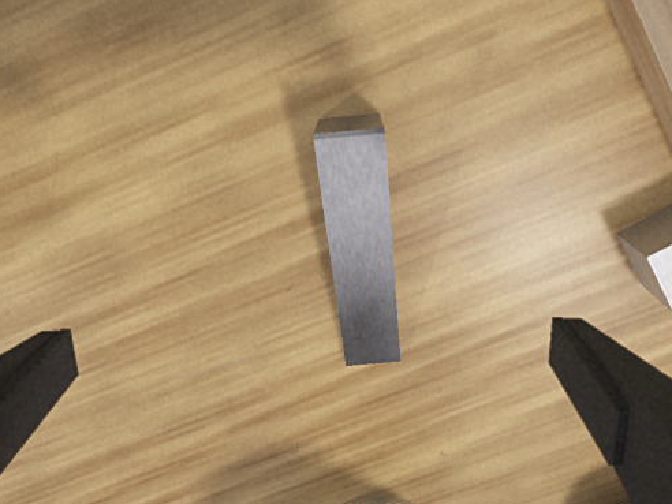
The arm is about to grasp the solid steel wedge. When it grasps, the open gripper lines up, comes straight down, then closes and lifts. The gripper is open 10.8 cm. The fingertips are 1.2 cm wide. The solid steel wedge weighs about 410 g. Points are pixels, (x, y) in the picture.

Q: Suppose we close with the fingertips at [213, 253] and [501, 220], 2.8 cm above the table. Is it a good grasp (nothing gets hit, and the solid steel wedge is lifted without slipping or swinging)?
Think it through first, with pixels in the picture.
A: Way in: clear.
Between the pads: nothing. They close 0.3 cm short of it.
Answer: No
